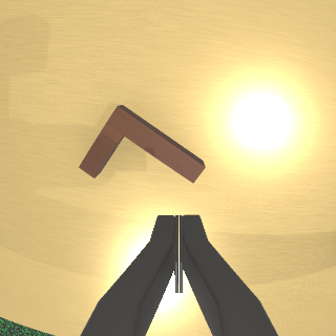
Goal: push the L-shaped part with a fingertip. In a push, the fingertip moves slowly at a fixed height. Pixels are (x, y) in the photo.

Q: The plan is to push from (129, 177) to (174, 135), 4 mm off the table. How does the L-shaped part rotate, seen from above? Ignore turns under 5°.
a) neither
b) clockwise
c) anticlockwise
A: c
